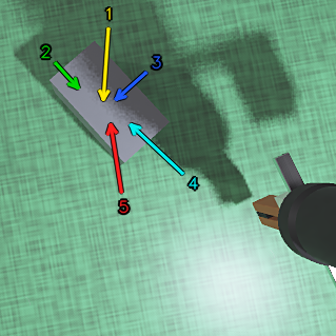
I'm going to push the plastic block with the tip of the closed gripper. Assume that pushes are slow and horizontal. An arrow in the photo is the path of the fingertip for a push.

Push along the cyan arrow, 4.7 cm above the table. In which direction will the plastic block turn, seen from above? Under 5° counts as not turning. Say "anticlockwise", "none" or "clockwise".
none
